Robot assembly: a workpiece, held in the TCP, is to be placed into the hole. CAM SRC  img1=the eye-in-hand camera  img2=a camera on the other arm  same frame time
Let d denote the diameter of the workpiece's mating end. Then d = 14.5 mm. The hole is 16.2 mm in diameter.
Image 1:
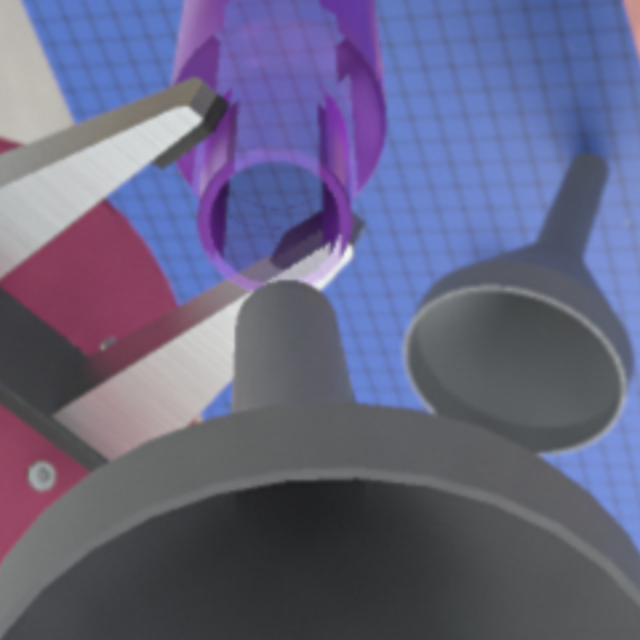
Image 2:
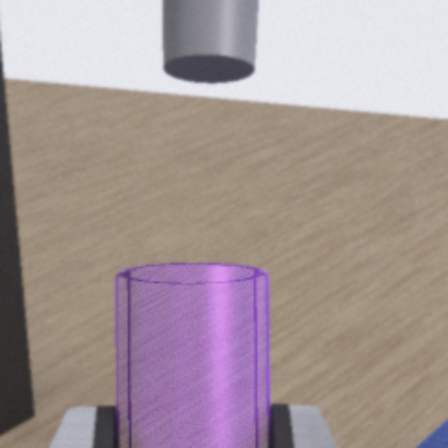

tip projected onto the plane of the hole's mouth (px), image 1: (287, 237)
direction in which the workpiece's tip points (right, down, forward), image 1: [-0.02, -0.55, 0.83]
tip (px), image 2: (208, 69)
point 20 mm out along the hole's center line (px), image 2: (190, 114)
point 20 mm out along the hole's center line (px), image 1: (273, 291)

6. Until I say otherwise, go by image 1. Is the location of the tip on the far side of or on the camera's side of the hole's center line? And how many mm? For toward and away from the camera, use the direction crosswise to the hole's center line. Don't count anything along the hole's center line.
far side, 2 mm

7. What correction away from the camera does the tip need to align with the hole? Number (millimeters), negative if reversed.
-2
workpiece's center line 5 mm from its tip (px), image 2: (209, 30)
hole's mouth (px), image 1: (274, 223)
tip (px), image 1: (286, 326)
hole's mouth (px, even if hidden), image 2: (191, 273)
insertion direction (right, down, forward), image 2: [0.01, 1.00, -0.02]

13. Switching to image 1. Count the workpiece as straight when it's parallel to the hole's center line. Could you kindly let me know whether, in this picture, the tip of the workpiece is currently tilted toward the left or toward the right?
The tip is tilted toward the left.
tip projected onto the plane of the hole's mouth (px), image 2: (210, 273)
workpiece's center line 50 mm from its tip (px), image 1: (306, 562)

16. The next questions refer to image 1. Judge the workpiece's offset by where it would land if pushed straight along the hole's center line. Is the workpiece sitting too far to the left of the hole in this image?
No
